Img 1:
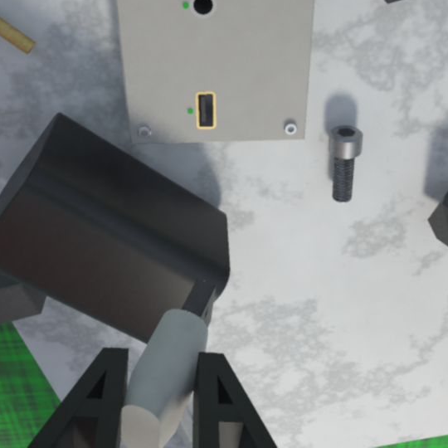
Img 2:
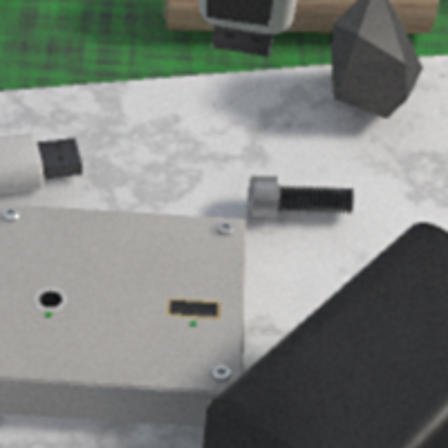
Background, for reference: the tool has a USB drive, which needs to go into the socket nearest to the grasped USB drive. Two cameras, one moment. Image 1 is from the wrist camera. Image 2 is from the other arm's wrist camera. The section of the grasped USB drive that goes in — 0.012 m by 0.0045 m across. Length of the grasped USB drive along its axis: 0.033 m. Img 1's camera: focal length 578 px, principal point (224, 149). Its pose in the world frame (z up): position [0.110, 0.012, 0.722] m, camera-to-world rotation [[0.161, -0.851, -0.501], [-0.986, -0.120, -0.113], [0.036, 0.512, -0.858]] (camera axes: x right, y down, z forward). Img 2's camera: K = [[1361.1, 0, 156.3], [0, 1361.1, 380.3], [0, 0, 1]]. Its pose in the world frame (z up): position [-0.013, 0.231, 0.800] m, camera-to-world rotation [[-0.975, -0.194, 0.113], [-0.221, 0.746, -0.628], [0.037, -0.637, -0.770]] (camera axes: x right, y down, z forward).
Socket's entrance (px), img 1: (206, 110)
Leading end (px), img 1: (204, 299)
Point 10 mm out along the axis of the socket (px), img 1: (206, 124)
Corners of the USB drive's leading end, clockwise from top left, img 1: (197, 277), (216, 284), (211, 321), (192, 315)
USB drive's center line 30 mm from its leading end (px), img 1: (148, 415)
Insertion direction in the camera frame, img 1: [-0.04, -0.51, 0.86]
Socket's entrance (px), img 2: (194, 308)
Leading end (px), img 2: (242, 44)
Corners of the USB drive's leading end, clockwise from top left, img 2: (215, 30), (272, 39), (269, 58), (211, 48)
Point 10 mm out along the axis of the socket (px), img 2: (196, 281)
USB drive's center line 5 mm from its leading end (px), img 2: (243, 30)
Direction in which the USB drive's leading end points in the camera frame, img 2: [-0.01, 0.33, 0.94]
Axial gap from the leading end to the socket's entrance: 82.9 mm
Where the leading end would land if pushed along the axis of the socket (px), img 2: (214, 313)
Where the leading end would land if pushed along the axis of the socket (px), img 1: (202, 124)

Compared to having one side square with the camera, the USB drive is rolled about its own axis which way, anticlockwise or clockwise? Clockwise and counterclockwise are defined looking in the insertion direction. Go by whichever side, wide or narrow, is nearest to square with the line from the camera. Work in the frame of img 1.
Anticlockwise

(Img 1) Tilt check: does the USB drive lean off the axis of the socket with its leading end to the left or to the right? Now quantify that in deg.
Right, 20°

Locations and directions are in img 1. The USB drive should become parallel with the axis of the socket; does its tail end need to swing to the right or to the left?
Right

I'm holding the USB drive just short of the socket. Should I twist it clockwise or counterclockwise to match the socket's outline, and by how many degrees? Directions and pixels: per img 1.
Counterclockwise, 7 degrees.

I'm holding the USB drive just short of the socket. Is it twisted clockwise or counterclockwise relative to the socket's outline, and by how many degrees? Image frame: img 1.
Clockwise, 7 degrees.

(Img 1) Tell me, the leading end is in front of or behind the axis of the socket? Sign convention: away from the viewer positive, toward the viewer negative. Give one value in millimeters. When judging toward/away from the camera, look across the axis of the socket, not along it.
5.2

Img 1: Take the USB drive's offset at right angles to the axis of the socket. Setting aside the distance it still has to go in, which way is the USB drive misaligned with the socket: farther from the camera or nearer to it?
Farther
